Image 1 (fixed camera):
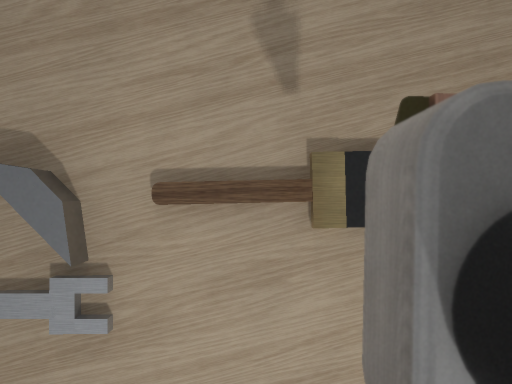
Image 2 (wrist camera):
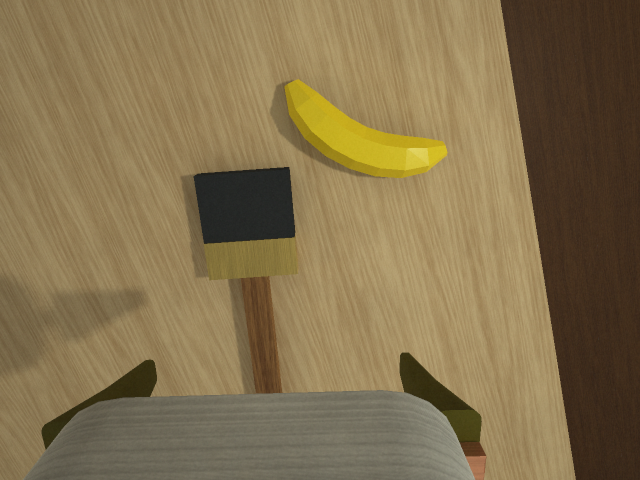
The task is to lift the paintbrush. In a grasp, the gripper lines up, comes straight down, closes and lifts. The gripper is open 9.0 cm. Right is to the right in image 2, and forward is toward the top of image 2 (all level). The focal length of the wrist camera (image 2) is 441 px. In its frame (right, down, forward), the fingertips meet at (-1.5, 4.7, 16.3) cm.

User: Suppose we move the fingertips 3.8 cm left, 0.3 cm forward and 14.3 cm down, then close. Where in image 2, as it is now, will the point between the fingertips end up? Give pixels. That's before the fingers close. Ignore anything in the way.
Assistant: (238, 244)

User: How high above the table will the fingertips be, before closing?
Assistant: 0.8 cm

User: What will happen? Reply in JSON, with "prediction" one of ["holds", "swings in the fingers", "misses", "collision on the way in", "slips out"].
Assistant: {"prediction": "holds"}
